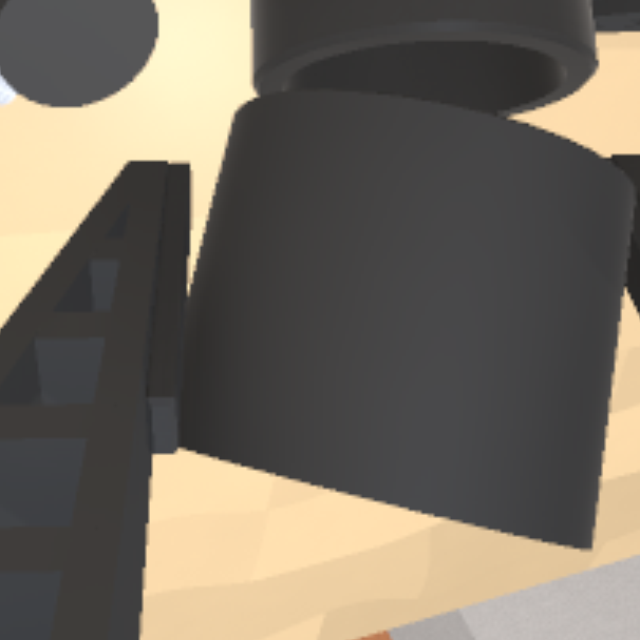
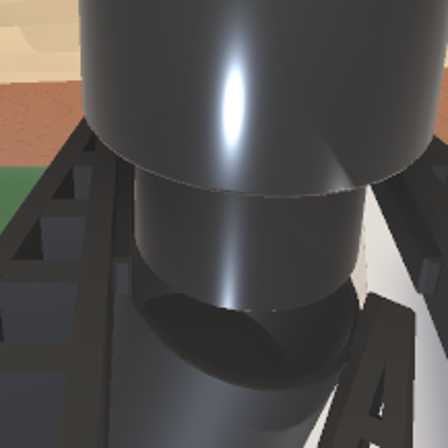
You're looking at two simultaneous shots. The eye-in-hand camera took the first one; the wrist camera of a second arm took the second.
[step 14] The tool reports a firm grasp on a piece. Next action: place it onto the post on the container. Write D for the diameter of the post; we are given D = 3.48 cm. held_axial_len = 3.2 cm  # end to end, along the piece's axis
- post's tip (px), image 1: (422, 86)
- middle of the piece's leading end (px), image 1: (427, 160)
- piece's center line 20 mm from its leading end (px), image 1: (388, 362)
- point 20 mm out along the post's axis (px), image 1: (435, 284)
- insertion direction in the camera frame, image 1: [-0.02, -0.95, 0.33]
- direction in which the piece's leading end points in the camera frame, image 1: [0.23, -0.92, 0.32]
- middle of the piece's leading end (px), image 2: (241, 274)
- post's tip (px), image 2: (244, 234)
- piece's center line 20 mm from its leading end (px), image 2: (211, 353)
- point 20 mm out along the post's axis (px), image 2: (238, 333)
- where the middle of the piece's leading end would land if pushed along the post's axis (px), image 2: (244, 234)
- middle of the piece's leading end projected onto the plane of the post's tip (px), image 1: (422, 86)

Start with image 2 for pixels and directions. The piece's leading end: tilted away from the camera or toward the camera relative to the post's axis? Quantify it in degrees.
6° toward

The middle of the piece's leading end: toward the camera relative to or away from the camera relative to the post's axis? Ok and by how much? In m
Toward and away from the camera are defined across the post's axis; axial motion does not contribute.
0.0000 m

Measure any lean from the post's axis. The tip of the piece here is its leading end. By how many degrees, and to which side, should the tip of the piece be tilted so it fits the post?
13° to the left

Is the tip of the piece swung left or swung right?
It's swung right.

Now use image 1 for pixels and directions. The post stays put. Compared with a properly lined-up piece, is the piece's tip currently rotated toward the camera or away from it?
The tip is rotated 3° away from the camera.

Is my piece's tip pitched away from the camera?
Yes.
